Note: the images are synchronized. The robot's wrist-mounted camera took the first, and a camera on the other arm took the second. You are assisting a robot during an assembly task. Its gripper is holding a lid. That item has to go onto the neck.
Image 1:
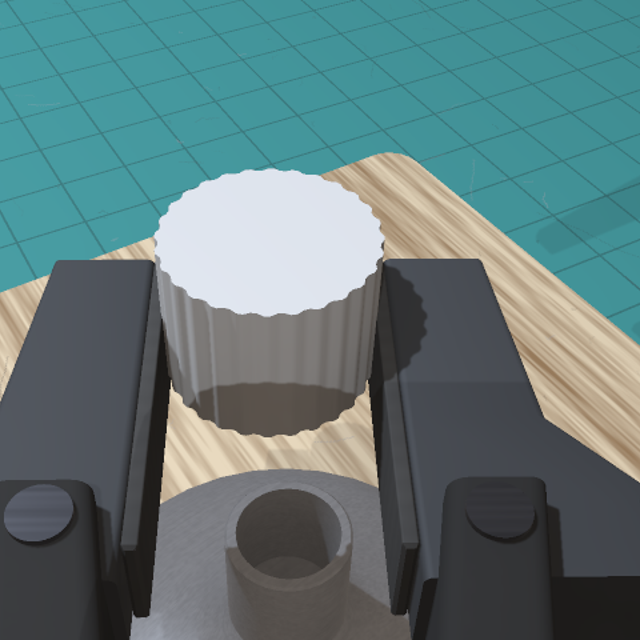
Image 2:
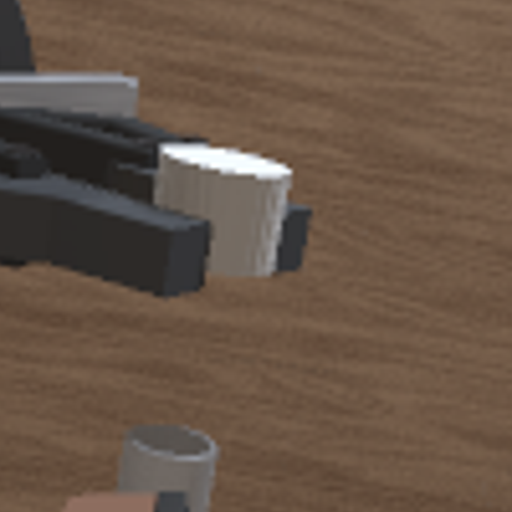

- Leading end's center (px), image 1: [269, 357]
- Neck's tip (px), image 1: [288, 532]
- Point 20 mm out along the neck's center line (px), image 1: [290, 414]
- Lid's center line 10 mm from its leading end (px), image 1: [269, 275]
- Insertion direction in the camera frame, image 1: [-0.01, 0.72, 0.70]
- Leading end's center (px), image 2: [209, 258]
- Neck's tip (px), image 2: [172, 440]
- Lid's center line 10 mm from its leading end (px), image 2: [221, 189]
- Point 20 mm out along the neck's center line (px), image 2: [193, 313]
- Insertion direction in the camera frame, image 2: [-0.18, 0.91, 0.38]
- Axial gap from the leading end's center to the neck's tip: 28 mm
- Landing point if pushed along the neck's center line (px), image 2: [179, 437]
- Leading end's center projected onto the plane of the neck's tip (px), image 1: [270, 532]
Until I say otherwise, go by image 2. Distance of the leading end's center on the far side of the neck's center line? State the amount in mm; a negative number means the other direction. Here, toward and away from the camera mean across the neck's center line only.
+2
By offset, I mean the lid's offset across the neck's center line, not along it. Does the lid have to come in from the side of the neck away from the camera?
Yes
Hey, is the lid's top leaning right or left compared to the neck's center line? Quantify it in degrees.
0°
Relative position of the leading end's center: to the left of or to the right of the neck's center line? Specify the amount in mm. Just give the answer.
1 mm right
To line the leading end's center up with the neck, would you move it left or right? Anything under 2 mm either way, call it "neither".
neither
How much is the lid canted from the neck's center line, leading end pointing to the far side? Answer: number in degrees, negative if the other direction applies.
0
